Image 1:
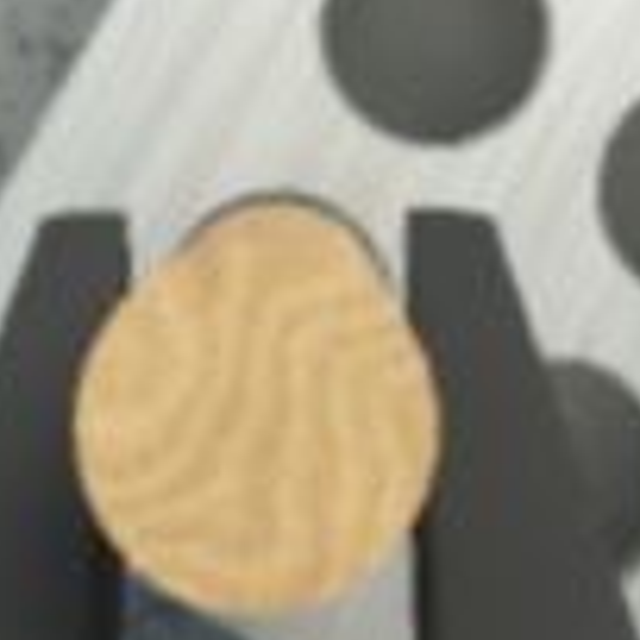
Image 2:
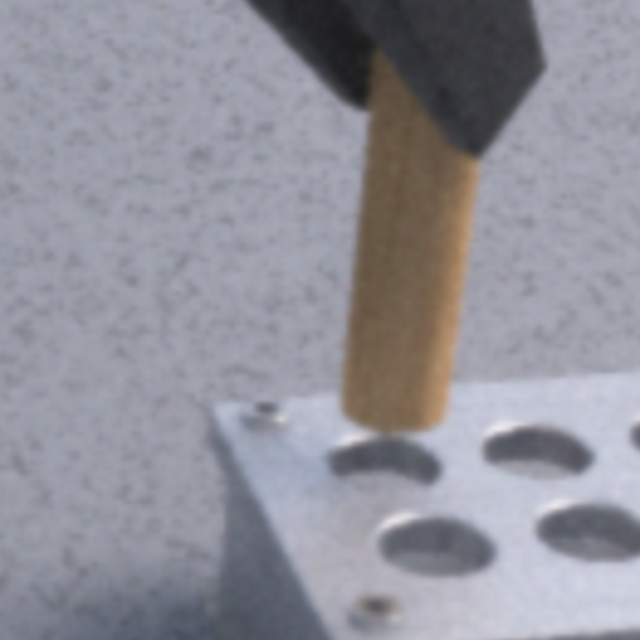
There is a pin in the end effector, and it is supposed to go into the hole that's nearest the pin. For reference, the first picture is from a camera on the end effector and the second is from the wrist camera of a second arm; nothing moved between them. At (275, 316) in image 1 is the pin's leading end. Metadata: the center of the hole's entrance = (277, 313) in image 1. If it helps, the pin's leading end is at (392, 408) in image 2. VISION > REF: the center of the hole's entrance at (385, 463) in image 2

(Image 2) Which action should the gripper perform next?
It's lined up and straight, so push it straight in.
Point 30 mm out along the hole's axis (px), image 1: (270, 344)
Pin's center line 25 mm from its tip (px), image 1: (271, 343)
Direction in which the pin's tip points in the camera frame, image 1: [0.01, 0.19, 0.98]
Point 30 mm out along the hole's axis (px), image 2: (413, 217)
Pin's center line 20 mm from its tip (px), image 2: (412, 244)
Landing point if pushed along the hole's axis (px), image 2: (386, 462)
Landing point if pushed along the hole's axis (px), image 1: (277, 310)
